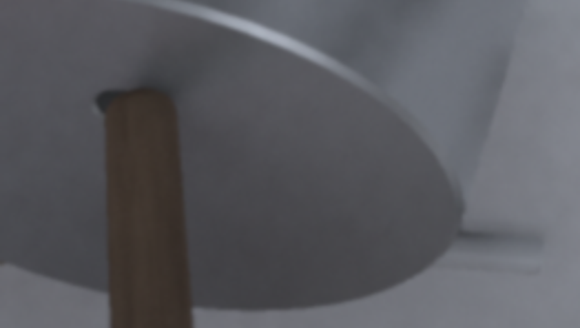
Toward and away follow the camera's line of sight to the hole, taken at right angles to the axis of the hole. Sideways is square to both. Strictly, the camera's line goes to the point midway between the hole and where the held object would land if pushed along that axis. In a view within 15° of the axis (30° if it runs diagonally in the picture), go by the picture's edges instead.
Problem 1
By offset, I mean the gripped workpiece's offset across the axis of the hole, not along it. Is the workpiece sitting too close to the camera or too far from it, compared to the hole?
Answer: Too close

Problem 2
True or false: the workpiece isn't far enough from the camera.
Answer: True

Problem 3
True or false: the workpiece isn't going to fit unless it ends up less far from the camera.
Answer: False

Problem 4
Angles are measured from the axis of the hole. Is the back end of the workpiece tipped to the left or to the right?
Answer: right

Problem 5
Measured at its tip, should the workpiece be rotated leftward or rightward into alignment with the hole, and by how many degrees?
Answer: Rightward, 21°
